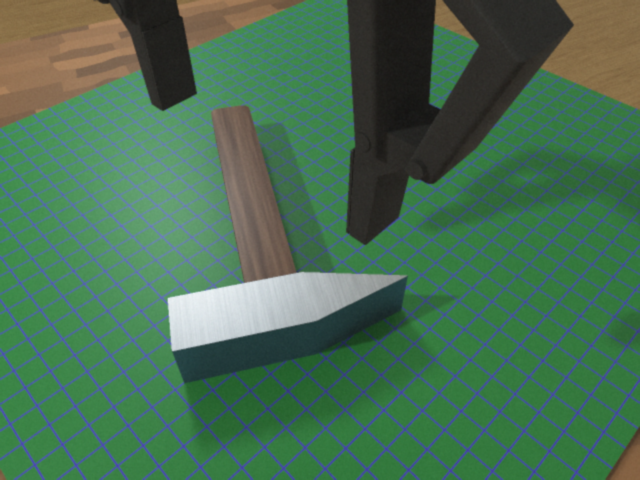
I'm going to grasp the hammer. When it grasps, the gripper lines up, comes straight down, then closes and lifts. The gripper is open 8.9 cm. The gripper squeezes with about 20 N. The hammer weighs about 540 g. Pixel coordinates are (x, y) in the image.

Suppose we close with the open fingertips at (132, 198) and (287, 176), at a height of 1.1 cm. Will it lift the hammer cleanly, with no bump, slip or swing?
No.
